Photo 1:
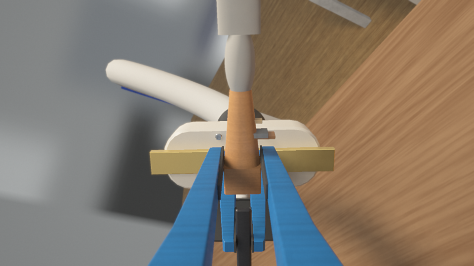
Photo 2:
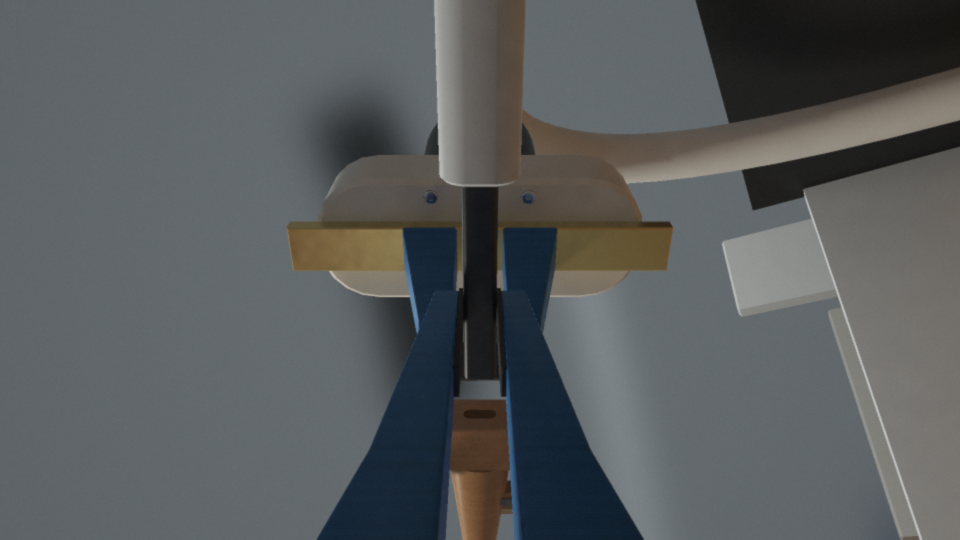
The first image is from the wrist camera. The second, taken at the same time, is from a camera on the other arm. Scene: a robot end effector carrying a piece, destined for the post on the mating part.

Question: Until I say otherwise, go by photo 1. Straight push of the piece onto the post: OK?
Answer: Yes. It's lined up and straight, so slide it straight on.
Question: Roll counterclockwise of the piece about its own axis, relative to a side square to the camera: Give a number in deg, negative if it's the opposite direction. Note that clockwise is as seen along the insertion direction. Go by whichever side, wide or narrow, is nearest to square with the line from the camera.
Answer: 0
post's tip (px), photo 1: (243, 208)
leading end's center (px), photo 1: (242, 188)
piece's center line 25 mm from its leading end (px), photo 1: (241, 129)
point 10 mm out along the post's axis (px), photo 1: (242, 187)
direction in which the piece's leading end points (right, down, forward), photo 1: [0.03, 0.93, 0.36]
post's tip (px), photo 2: (480, 377)
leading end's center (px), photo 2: (479, 414)
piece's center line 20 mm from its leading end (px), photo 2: (479, 482)
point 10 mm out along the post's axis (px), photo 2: (480, 415)
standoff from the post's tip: 0.0098 m
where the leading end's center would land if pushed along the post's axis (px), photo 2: (479, 377)
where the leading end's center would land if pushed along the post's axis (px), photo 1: (243, 208)
